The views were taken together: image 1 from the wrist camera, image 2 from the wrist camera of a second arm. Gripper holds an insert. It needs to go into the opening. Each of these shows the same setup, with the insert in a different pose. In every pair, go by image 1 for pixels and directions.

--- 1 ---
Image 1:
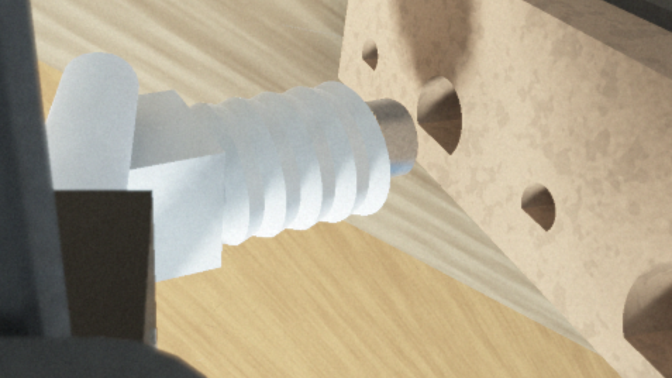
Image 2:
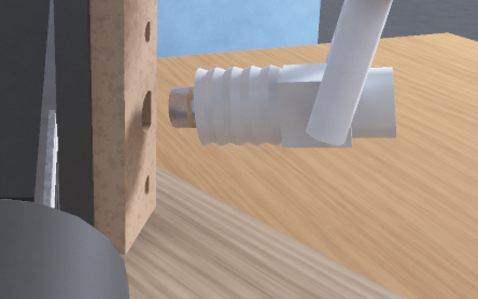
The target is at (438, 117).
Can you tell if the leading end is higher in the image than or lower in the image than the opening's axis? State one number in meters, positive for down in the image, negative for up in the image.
0.0032
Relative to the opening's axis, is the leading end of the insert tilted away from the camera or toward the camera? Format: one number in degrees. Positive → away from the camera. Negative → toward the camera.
7

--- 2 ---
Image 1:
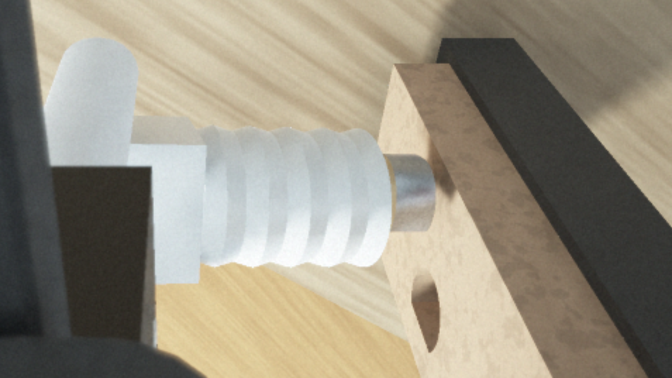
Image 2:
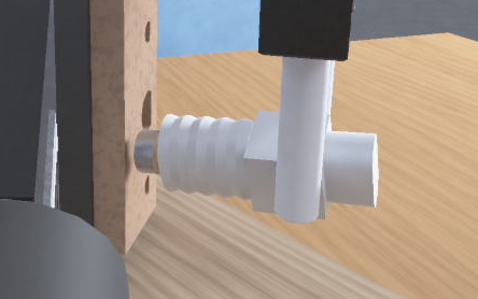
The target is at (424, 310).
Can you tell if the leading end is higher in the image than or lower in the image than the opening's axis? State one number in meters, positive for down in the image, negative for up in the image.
-0.0225
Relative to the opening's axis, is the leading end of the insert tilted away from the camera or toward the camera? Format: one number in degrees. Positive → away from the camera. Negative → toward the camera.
7

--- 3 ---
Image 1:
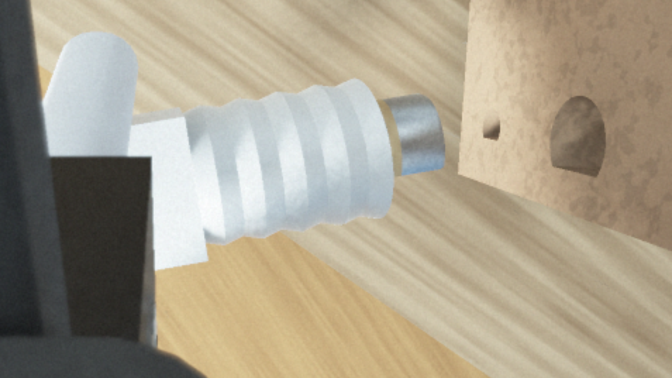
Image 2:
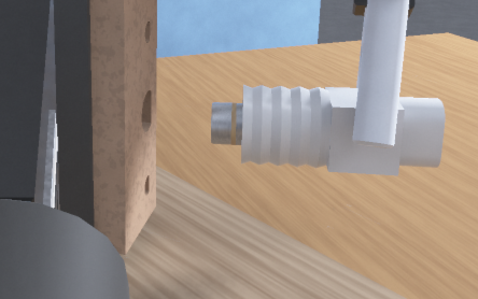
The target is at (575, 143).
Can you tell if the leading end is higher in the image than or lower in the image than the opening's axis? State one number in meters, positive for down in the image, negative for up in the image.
-0.0012
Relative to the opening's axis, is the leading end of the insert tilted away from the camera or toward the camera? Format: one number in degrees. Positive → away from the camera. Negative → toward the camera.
0
